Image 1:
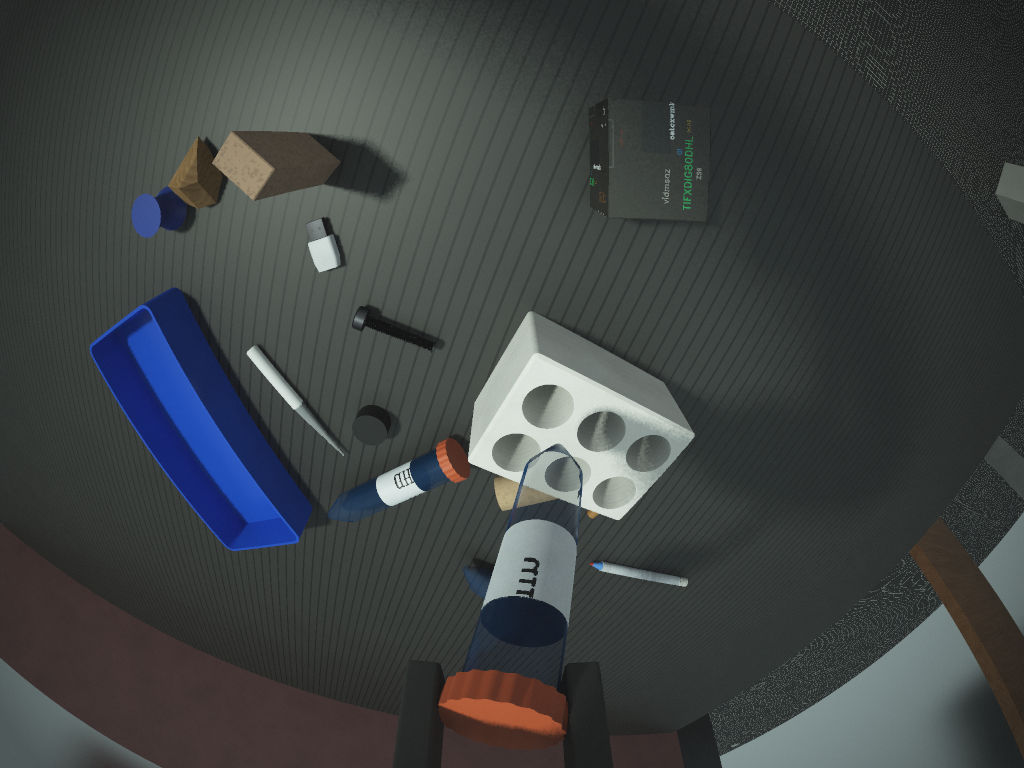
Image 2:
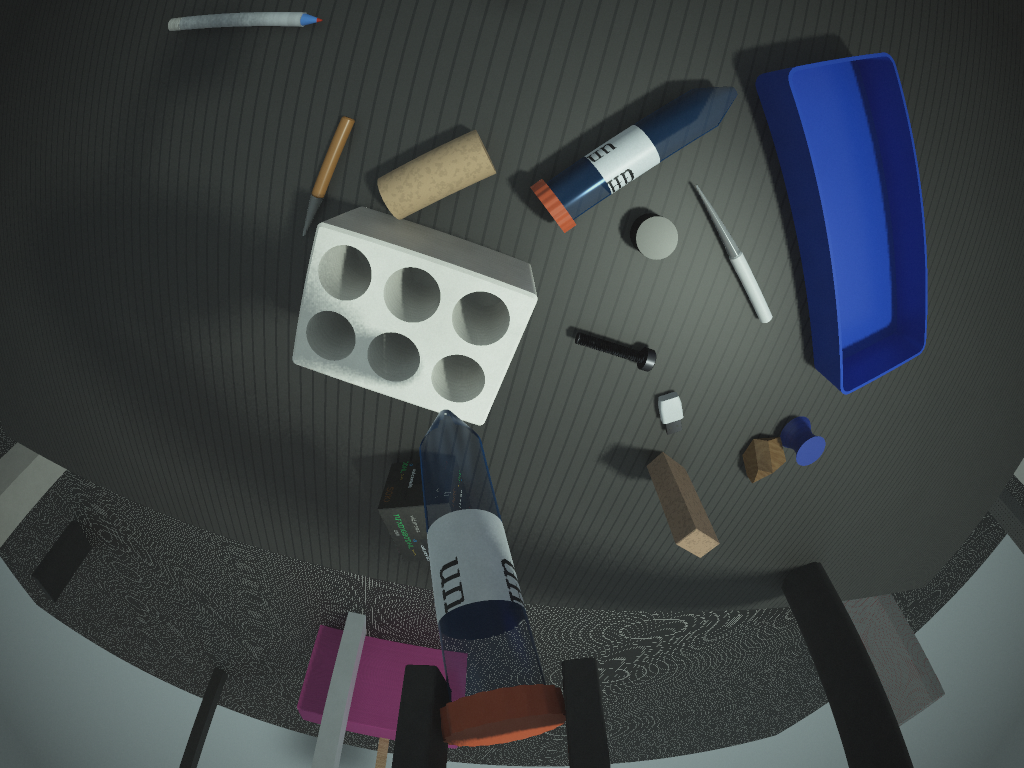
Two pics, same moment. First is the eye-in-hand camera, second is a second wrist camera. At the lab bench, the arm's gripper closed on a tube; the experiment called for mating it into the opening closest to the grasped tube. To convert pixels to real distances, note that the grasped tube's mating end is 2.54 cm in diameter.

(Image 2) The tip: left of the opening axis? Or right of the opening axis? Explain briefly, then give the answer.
Tip at (445, 415), opening at (458, 379)
Gap along the axis ≈ 34.9 mm
Pushed straight in, it lands at (453, 377)
Its miss has a component of 4.4 px left
Scale that way ≈ 1.96 px/mm
Offset = 4.4 / 1.96 = 2.2 mm
Answer: left

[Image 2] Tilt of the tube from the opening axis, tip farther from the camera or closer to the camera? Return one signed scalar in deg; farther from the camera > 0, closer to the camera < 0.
-2

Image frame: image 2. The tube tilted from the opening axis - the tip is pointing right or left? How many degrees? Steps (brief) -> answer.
Tip at (445, 415)
50 mm back along its center line: (459, 499)
If it were straight, that would be at (429, 493)
The difference has a component of 30.7 px right
At about 2.84 px/mm, that's 30.7 / 2.84 = 10.8 mm
Its tail end leans asin(10.8 / 50) = 12° that way, so its tip points left
Answer: left, 12°
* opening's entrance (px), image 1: (548, 407)
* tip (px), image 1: (558, 449)
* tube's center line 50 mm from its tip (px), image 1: (545, 518)
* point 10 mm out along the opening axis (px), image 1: (549, 417)
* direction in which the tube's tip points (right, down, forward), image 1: [0.18, -0.39, 0.90]
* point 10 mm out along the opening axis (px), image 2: (456, 389)
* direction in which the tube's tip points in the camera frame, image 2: [-0.21, -0.54, 0.81]
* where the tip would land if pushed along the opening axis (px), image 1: (551, 409)
